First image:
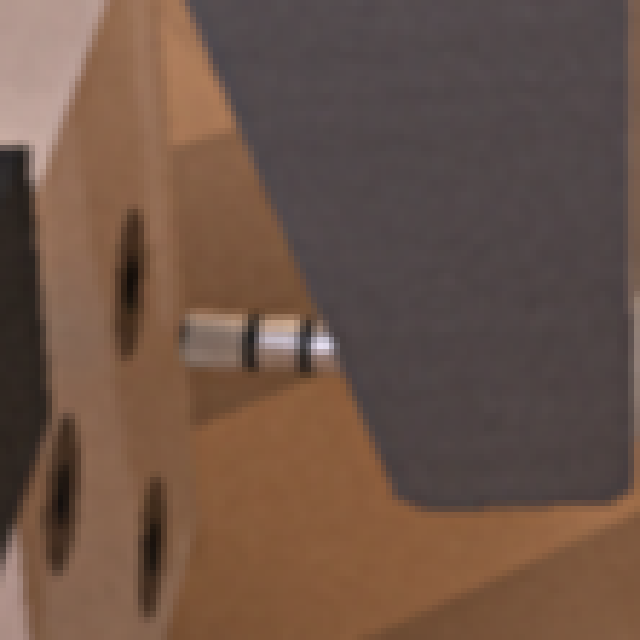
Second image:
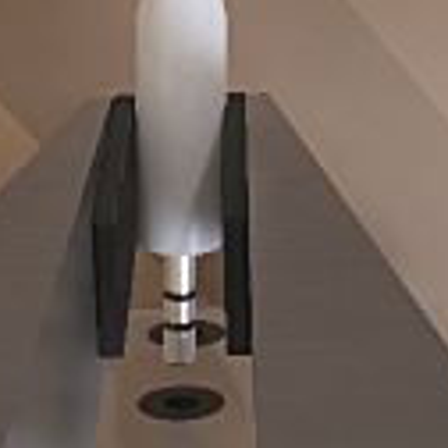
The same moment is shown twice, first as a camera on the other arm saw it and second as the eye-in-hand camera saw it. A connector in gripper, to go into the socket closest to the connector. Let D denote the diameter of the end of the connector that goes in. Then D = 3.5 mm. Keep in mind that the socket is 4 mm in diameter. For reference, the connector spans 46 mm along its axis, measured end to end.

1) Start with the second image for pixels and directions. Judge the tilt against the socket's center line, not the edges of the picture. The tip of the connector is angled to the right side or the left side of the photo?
It is angled to the left side.
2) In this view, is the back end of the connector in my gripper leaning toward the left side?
No
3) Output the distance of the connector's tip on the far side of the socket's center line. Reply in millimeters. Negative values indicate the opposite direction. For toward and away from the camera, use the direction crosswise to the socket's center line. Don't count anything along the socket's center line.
4
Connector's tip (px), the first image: [183, 338]
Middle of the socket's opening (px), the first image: [130, 283]
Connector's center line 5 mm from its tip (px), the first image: [260, 343]
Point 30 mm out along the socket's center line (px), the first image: [603, 308]
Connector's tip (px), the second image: [178, 361]
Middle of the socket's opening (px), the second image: [181, 403]
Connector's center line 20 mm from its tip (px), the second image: [180, 188]
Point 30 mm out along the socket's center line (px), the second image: [172, 134]
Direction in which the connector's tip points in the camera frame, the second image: [-0.01, 0.97, 0.25]
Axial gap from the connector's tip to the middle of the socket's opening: 3 mm
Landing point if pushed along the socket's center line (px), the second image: [179, 387]
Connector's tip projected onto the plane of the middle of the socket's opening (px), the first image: [135, 335]
